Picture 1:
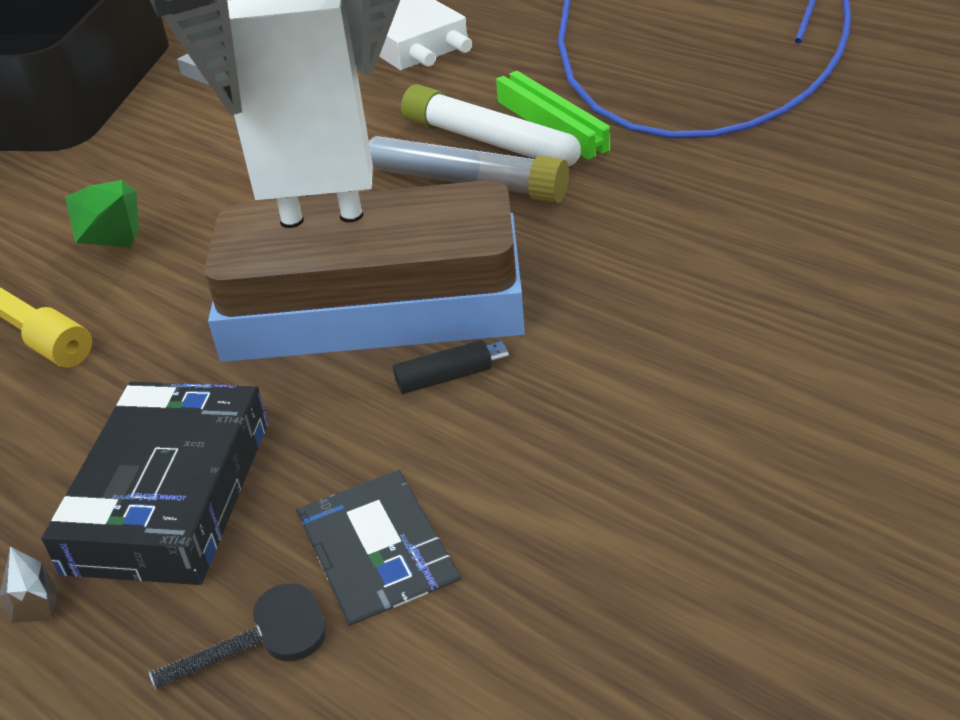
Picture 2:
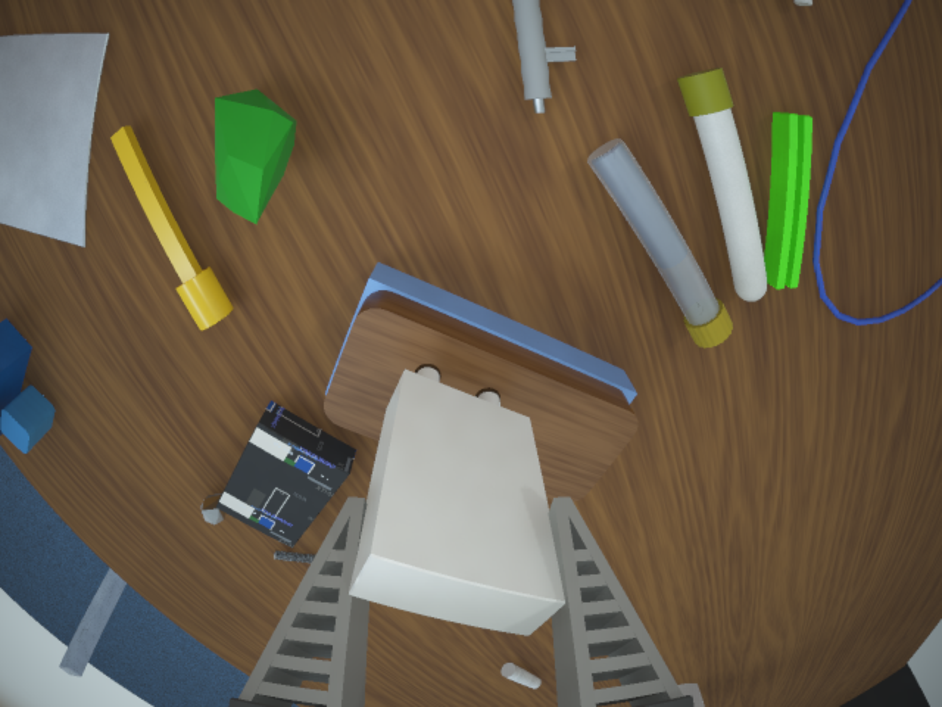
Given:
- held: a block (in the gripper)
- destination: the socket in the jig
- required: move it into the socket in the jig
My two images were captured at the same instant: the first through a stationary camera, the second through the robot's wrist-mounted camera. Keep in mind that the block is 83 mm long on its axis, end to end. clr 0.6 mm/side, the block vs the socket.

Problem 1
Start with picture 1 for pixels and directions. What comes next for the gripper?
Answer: It's lined up and straight, so guide it straight in.
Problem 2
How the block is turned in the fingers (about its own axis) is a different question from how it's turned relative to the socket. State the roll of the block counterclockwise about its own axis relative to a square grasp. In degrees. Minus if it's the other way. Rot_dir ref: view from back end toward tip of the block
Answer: -25
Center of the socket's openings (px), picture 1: (321, 218)
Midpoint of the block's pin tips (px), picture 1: (321, 216)
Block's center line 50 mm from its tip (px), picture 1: (296, 96)
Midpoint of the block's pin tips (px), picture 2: (458, 388)
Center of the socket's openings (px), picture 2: (458, 387)
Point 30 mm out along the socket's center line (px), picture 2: (458, 441)
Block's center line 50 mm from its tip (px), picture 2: (458, 492)
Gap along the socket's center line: 0.001 m
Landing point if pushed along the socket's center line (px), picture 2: (458, 387)
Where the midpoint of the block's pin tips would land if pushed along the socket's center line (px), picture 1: (322, 218)
